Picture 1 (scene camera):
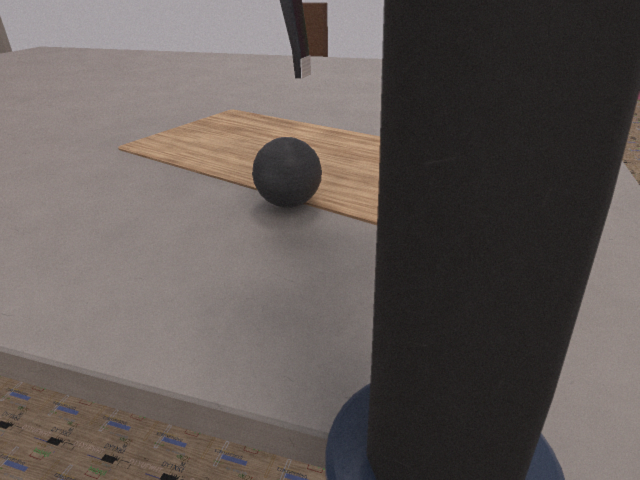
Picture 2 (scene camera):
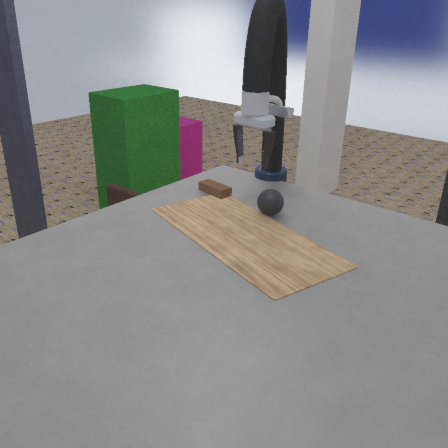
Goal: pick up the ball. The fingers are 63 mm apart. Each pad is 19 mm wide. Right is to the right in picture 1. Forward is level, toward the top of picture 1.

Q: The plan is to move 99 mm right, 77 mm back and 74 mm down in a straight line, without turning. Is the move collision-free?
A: Yes
